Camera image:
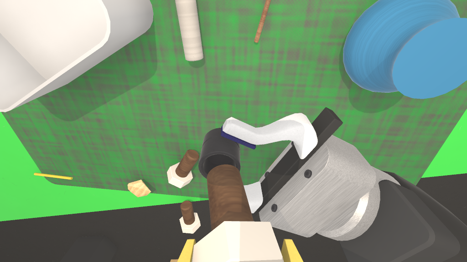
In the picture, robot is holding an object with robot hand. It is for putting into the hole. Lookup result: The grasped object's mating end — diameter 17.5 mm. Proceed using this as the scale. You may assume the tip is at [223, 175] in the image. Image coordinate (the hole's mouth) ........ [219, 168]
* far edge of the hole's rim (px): [218, 179]
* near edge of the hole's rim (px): [220, 155]
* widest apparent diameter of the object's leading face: 27 px
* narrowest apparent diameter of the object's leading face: 20 px
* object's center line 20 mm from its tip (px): [229, 206]
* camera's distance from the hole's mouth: 11.7 cm
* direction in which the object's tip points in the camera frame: [-0.17, -0.53, 0.83]
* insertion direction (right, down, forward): [0.00, -0.55, 0.84]
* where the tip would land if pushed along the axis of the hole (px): [223, 169]
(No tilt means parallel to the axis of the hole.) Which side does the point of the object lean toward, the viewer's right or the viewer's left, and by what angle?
The viewer's left, 9.7°
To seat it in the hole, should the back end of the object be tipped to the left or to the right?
left
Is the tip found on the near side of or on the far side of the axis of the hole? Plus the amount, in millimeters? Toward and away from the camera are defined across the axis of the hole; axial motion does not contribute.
0.9 mm to the far side
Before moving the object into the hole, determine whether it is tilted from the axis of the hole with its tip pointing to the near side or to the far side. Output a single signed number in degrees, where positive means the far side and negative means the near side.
1.7
